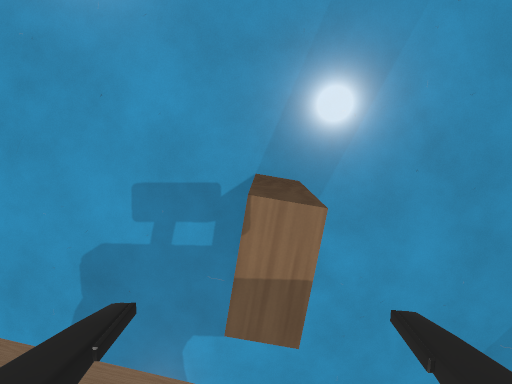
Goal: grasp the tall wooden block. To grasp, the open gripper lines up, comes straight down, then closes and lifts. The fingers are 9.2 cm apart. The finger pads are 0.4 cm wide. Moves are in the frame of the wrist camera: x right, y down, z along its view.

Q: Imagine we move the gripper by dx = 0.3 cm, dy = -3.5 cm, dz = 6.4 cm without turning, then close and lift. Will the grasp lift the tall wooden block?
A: Yes

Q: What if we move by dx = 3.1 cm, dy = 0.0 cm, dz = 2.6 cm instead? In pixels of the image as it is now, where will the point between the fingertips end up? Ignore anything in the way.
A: (329, 288)

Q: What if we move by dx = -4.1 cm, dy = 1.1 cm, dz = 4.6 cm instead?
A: (180, 297)
